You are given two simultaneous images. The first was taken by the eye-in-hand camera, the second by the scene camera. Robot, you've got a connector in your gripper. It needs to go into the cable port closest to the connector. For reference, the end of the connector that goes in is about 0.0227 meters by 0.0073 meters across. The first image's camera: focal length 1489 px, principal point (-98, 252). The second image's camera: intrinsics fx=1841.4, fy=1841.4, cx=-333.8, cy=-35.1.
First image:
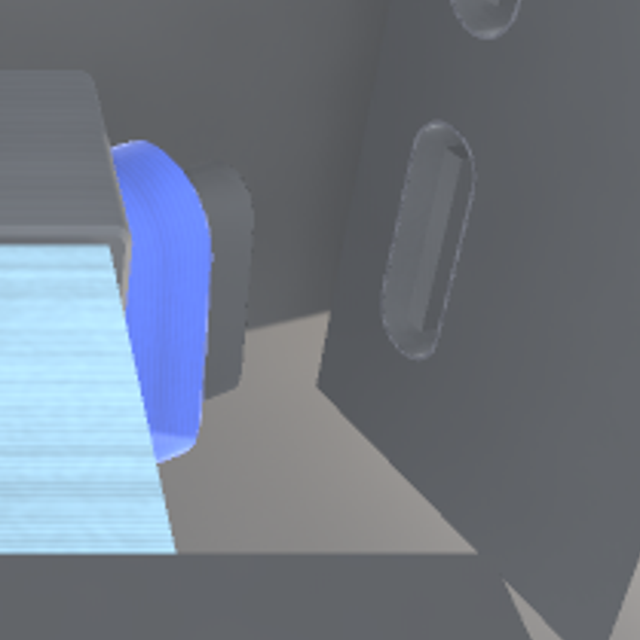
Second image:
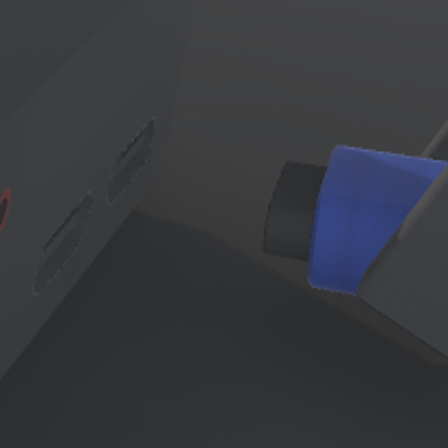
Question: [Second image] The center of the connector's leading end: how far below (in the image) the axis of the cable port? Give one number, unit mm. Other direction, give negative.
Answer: 0.5
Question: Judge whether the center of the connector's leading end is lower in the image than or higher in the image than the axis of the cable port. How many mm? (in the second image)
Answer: Lower, 0.5 mm
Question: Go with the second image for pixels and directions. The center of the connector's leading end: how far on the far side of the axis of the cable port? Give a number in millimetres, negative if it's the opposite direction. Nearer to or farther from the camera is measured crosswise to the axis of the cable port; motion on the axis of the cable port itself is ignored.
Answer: -1.0
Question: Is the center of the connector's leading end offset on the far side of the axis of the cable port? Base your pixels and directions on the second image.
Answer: No
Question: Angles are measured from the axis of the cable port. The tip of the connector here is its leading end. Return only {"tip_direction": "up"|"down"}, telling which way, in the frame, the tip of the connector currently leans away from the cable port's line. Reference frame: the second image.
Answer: {"tip_direction": "down"}
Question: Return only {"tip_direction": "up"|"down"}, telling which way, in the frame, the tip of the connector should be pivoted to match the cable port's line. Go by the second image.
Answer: {"tip_direction": "up"}
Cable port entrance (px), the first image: (425, 244)
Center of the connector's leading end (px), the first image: (223, 278)
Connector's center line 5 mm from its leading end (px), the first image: (173, 296)
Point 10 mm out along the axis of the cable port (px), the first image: (328, 266)
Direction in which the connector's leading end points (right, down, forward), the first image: [0.90, -0.30, 0.33]
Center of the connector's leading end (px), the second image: (275, 205)
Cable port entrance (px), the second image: (131, 160)
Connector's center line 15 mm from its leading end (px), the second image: (391, 225)
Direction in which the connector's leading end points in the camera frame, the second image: [-0.91, -0.12, 0.41]
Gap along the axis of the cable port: 20.5 mm
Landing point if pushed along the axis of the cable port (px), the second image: (129, 163)
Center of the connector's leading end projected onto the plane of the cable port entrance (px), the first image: (427, 233)
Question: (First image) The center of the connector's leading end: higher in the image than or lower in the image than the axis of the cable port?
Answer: Higher
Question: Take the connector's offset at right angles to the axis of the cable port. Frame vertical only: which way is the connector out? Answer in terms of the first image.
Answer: Toward the top
